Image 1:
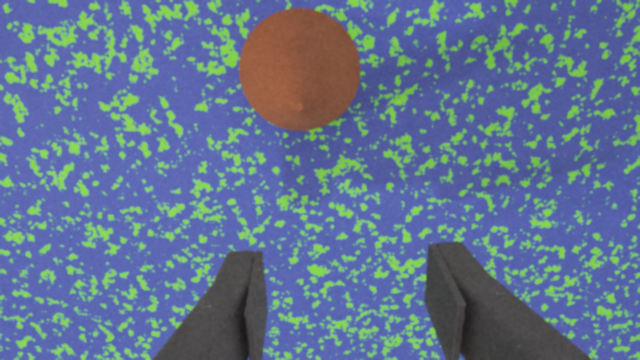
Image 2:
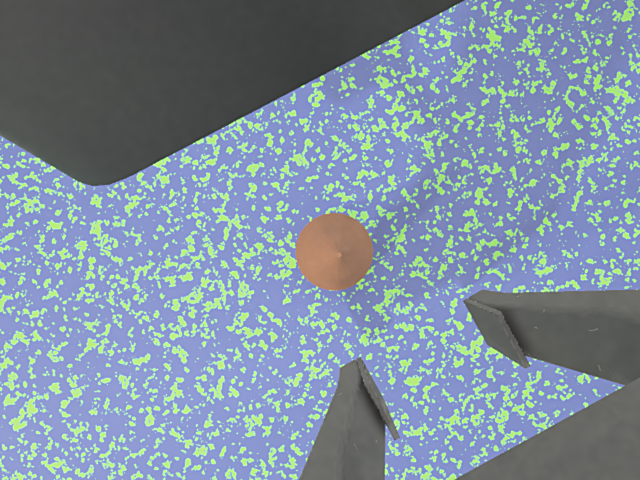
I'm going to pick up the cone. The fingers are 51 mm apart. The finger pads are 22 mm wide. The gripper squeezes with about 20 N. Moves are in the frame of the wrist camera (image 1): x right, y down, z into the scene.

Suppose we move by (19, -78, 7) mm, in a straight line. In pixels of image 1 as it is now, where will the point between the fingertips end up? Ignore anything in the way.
(402, 39)

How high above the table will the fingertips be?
20 mm

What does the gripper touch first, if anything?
The cone
